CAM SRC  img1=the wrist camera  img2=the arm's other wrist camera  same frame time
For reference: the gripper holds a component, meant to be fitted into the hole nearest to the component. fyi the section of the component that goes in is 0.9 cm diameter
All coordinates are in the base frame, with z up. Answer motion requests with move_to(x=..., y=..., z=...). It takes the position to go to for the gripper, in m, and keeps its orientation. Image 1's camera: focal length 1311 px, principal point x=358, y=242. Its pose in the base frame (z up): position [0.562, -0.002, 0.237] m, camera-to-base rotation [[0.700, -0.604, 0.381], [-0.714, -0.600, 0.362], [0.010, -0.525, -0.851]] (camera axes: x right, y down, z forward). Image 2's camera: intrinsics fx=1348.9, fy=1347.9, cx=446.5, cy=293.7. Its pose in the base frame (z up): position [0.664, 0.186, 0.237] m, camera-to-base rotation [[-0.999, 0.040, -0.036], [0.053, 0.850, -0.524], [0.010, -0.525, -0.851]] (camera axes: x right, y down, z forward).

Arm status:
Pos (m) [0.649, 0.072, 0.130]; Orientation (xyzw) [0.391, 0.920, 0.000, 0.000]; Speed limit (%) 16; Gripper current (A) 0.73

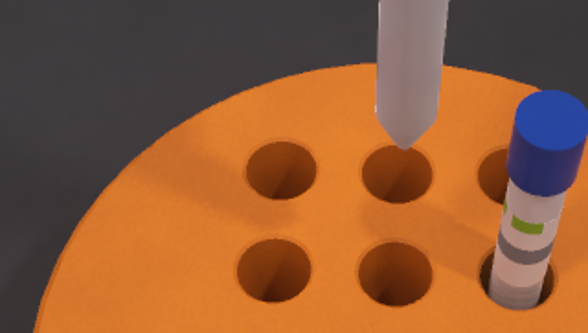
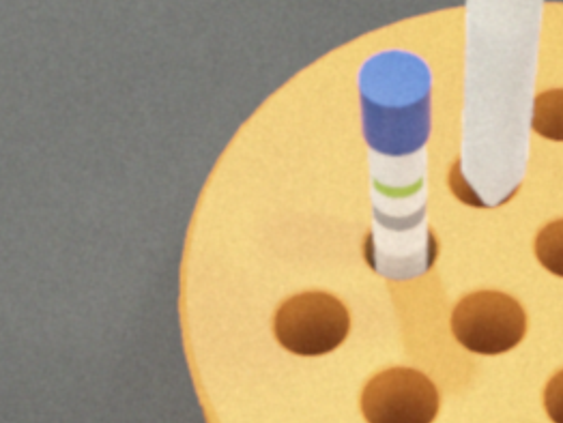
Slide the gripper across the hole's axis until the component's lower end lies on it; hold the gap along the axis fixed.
move_to(x=0.648, y=0.071, z=0.130)
